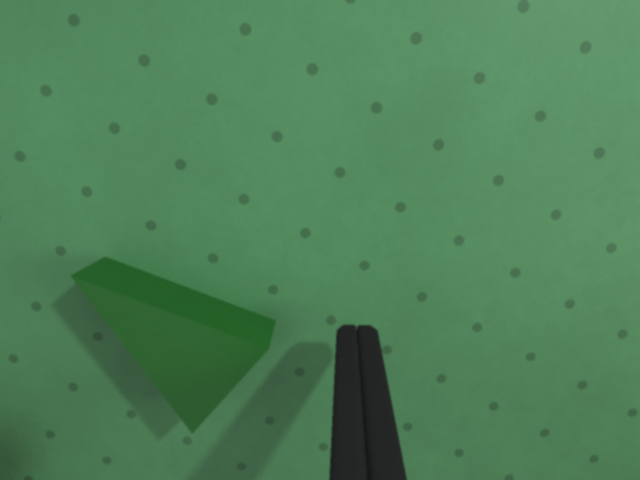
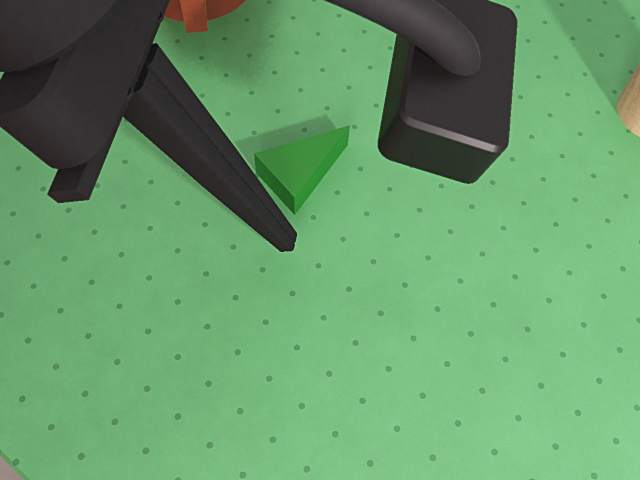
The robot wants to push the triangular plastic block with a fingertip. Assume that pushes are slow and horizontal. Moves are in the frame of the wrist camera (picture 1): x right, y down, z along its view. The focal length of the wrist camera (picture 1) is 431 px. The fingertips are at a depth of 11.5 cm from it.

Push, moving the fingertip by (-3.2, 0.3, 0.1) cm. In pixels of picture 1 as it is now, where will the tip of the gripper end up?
(236, 341)

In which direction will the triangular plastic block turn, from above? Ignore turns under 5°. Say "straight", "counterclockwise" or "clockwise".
straight
